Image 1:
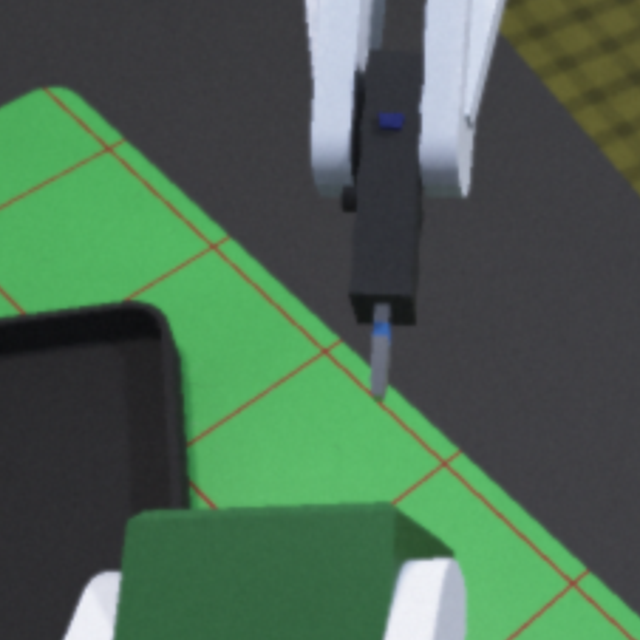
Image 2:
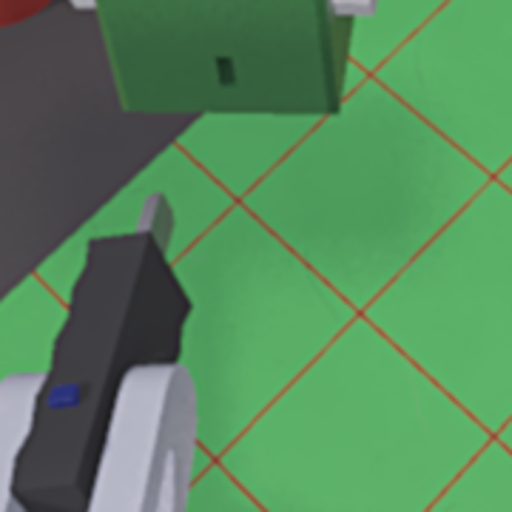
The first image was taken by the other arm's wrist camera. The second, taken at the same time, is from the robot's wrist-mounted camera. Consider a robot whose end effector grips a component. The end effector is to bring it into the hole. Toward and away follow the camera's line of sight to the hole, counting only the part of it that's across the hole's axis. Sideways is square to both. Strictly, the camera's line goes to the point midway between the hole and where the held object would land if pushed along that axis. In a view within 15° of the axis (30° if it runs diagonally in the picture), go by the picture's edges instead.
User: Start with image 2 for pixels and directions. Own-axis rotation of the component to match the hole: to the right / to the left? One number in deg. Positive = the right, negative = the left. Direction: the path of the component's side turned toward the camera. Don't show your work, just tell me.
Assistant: 13

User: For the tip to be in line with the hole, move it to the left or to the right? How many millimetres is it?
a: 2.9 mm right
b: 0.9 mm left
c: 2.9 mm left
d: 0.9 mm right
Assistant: a

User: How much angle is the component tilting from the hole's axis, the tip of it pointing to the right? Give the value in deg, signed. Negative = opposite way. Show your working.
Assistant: Tip at (163, 201)
30 mm back along its center line: (83, 470)
If it were straight, that would be at (92, 481)
The difference has a component of 11.2 px to the left
At about 12.74 px/mm, that's 11.2 / 12.74 = 0.9 mm
Its back end leans asin(0.9 / 30) = 2° that way, so its tip points to the right
Answer: 2

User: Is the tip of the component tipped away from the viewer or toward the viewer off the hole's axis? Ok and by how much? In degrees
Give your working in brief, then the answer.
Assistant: If it were straight, the component would be seen about 52° from end-on
It's seen about 49° from end-on
Its back end leans 52 - 49 = 3° toward the viewer, so its tip points away from the viewer
Answer: 3° away

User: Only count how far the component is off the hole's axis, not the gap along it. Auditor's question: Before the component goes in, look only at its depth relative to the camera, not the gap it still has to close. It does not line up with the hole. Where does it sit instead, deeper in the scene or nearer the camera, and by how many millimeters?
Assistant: Deeper in the scene, 5.1 mm

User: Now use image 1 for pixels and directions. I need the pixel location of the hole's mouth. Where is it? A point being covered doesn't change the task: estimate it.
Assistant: (307, 531)

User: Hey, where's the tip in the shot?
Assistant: (377, 398)

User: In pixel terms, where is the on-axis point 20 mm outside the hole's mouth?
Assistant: (325, 325)

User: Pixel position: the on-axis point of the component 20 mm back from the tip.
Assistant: (390, 205)

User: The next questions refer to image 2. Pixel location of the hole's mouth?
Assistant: (226, 72)

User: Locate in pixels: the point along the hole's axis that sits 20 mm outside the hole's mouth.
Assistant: (190, 227)

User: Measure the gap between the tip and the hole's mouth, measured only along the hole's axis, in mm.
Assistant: 13.7

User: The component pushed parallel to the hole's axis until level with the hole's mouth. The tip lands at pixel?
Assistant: (189, 98)

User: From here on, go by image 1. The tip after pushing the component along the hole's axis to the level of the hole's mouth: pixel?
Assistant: (367, 538)

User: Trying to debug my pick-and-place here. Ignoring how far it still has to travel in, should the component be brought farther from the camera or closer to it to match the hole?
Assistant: Closer
